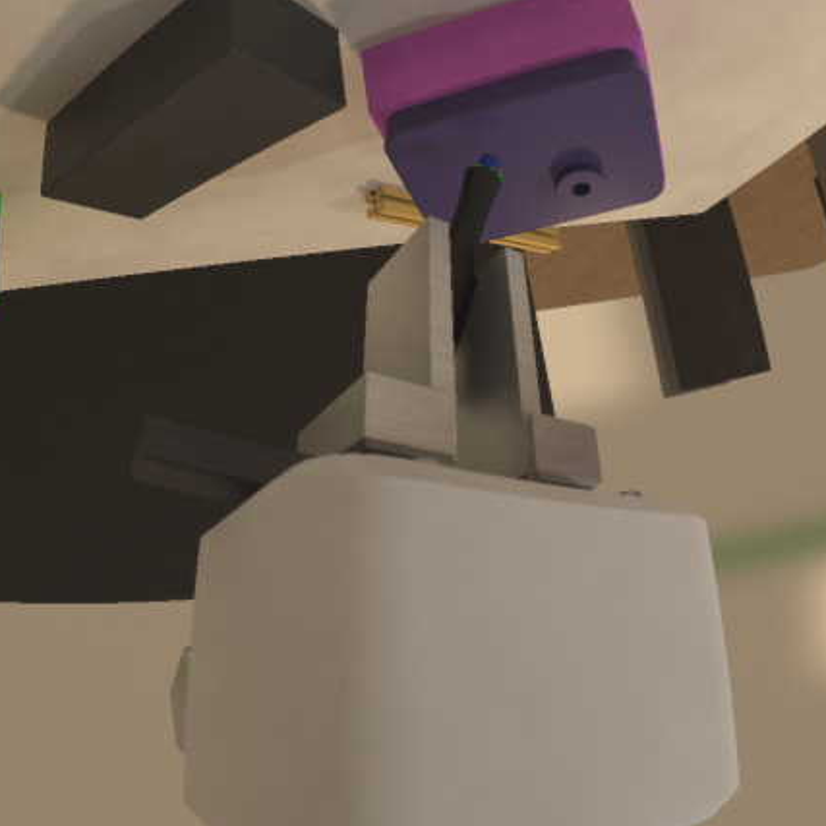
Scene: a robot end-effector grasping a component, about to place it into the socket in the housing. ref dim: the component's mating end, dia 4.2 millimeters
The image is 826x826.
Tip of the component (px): [489, 159]
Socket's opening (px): [581, 189]
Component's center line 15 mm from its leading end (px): [470, 215]
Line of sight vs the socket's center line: 47°
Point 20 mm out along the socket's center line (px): [595, 254]
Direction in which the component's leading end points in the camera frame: [0.29, -0.86, 0.43]
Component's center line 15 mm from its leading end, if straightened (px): [494, 209]
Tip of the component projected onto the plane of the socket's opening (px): [488, 149]
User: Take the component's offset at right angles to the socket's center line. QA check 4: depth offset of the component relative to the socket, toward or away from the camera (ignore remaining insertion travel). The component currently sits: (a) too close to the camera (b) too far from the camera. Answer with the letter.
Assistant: a
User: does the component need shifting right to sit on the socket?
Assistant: yes
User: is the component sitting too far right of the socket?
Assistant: no
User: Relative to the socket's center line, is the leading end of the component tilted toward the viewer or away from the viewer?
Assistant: Toward
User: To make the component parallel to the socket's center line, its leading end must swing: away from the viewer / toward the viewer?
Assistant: Away
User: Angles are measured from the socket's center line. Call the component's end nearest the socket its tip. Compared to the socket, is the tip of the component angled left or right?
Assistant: Right.
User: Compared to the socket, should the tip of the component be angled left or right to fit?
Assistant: Left.
